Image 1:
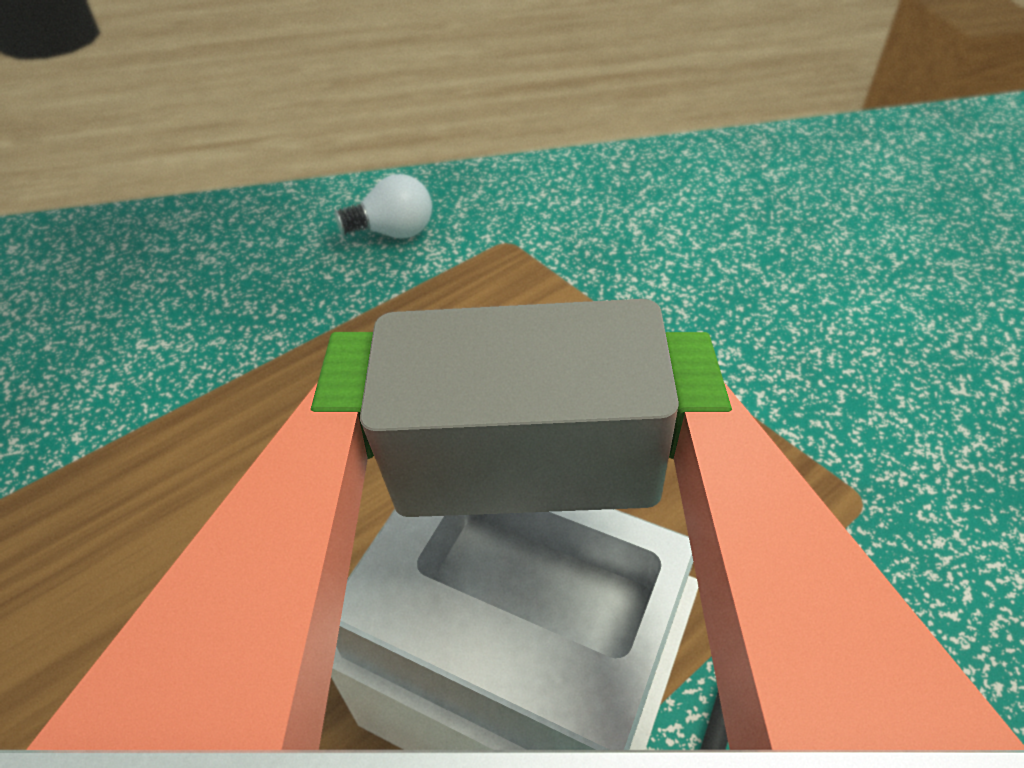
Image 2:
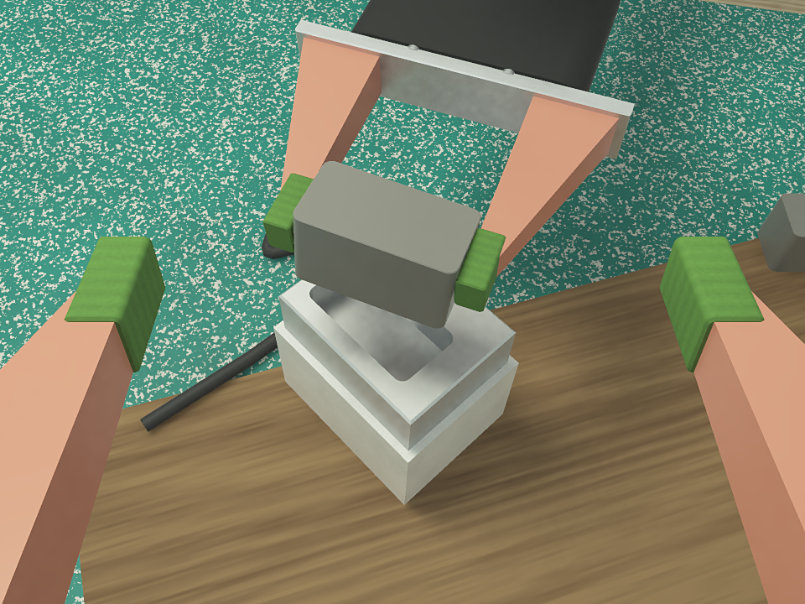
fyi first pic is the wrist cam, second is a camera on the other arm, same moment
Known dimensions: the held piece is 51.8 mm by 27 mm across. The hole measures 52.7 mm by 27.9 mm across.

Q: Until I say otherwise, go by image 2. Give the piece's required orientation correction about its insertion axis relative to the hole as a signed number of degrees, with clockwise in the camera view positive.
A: 25°
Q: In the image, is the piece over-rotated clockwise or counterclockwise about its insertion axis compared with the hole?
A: counterclockwise
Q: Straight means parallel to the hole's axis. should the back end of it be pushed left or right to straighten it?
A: left
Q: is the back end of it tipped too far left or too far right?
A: right
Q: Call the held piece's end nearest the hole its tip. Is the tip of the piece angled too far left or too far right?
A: Too far left
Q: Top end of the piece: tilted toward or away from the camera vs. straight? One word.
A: away
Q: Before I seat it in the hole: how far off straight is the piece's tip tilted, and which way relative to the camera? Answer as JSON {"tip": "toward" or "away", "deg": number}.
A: {"tip": "toward", "deg": 2}
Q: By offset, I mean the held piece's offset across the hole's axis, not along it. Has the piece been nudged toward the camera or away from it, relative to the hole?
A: Toward it
